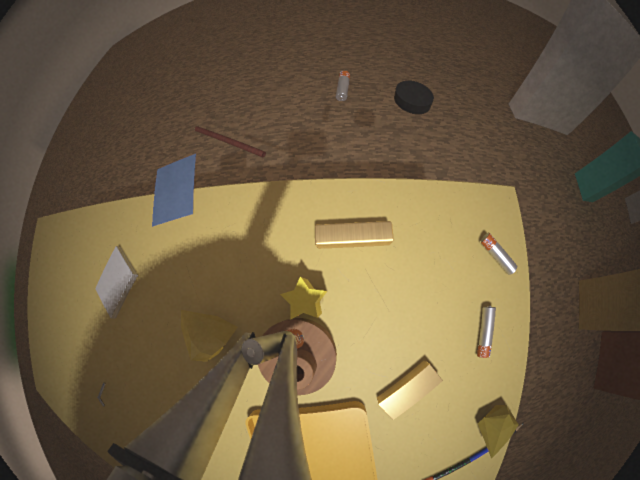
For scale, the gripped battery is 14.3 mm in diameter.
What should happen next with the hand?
Swing the gripped battery's tail end 15° right, pivoting on its tip. Shift the gripped battery 3 mm left and 31 mm down in the image. Then push it straight in.
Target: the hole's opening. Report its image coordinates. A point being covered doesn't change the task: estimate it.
x=294, y=373
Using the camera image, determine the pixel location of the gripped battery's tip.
x=295, y=338
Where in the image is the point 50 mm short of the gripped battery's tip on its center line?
x=251, y=352
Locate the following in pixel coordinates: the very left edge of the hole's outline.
x=285, y=372
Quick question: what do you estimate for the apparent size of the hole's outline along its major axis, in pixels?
20 px
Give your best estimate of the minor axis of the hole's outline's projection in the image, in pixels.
17 px
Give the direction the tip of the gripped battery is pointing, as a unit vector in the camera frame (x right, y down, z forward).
[0.37, 0.22, 0.90]
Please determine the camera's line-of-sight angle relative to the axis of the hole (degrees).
22°
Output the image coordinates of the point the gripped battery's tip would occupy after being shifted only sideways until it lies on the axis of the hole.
x=291, y=378
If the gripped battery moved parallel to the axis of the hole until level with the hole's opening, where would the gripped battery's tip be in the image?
x=298, y=335
